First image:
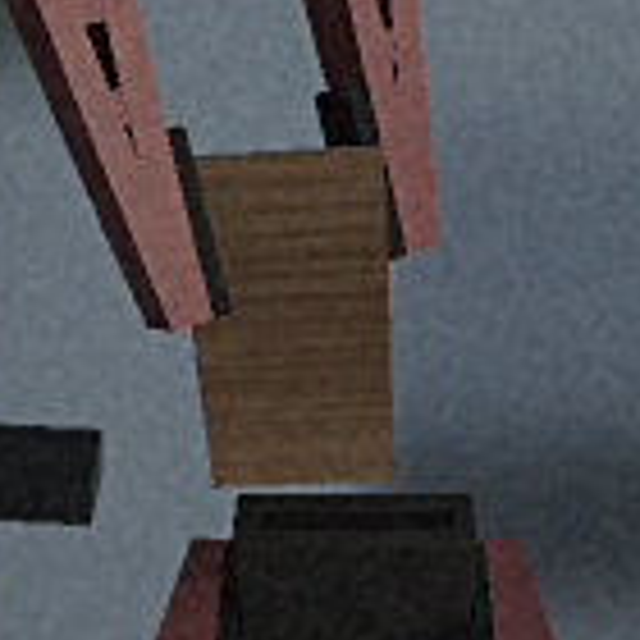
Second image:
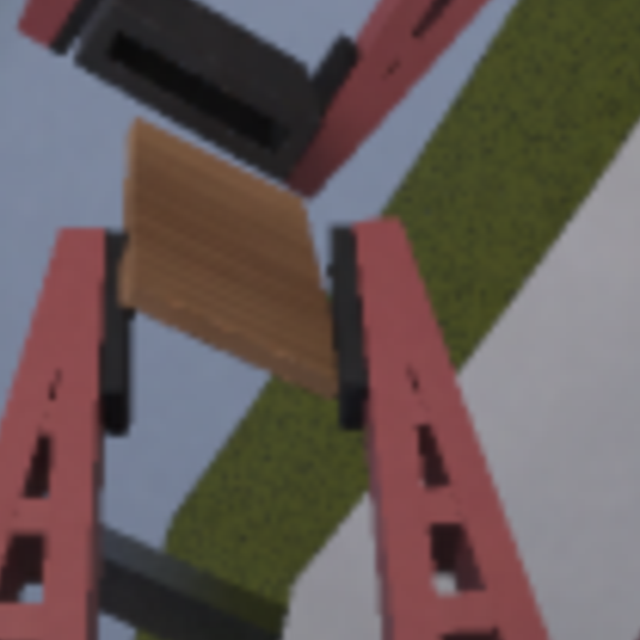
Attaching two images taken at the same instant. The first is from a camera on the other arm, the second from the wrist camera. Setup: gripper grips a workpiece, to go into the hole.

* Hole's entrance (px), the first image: [354, 517]
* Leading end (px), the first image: [303, 478]
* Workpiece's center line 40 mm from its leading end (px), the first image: [278, 174]
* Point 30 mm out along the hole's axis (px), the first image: [354, 299]
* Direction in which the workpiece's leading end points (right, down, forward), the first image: [0.04, 0.91, 0.41]
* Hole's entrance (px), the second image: [198, 94]
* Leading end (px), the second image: [215, 166]
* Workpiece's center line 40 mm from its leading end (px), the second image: [233, 333]
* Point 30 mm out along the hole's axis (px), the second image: [199, 190]
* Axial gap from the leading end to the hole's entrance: 0.6 mm
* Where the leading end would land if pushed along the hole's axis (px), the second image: [215, 165]
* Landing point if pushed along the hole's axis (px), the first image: [303, 482]

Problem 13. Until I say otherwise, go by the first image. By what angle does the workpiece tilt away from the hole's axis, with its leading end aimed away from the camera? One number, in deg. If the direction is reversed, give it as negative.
-1

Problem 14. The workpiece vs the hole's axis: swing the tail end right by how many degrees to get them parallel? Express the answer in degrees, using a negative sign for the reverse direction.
2

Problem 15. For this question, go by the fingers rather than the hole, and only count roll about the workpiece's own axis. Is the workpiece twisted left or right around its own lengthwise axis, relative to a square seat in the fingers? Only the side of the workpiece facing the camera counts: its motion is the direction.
Left

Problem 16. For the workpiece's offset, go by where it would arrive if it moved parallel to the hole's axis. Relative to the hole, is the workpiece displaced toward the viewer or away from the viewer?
Away from the viewer

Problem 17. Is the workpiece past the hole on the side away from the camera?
Yes

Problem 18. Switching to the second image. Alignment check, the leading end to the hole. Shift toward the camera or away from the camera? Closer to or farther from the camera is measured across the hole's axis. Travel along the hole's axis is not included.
Toward
